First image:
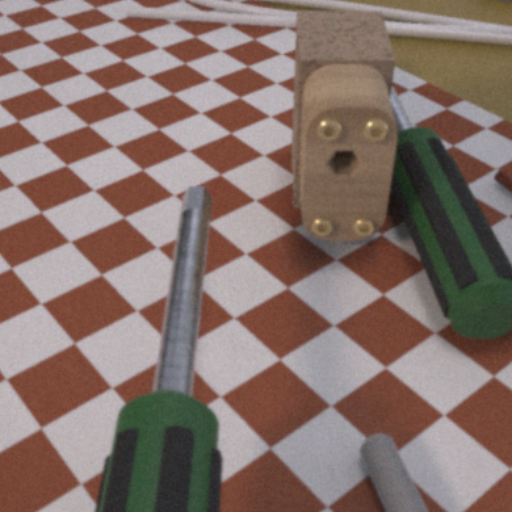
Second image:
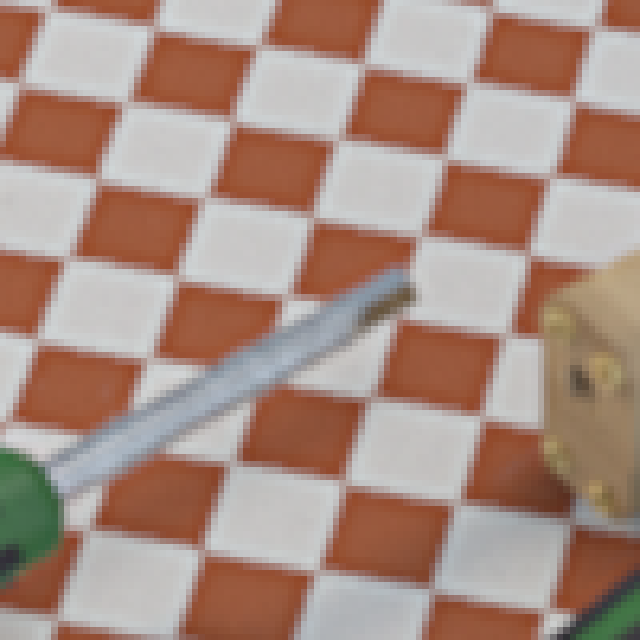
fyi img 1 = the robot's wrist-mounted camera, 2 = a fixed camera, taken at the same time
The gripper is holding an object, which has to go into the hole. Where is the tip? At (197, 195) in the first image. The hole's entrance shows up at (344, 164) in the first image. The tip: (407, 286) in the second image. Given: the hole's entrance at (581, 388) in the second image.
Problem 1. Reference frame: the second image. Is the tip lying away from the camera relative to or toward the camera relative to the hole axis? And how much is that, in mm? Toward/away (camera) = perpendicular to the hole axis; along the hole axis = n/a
away, 26 mm
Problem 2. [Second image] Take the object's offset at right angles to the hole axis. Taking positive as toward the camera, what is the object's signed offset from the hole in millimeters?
-26 mm
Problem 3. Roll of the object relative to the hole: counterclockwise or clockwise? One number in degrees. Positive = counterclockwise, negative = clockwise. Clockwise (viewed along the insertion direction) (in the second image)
0
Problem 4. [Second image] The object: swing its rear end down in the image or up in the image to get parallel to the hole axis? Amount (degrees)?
0 deg
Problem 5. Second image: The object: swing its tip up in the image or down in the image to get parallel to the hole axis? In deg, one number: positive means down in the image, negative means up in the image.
0
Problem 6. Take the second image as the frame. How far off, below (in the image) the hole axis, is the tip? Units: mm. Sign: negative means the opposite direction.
-26
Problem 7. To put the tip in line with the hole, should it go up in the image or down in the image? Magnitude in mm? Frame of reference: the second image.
down, 26 mm
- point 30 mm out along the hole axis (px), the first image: (354, 242)
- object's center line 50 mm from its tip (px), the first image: (178, 346)
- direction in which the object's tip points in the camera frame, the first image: [0.01, -0.67, 0.74]
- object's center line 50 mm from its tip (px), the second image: (131, 439)
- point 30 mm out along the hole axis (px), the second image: (418, 483)
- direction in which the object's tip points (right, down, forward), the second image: [0.74, -0.49, 0.46]
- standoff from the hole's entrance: 5 mm
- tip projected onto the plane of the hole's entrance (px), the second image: (431, 272)
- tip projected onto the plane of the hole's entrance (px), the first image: (199, 184)
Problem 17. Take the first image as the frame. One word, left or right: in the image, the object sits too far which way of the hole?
left
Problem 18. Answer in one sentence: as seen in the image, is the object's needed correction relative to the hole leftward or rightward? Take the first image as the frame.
Its needed correction is rightward.
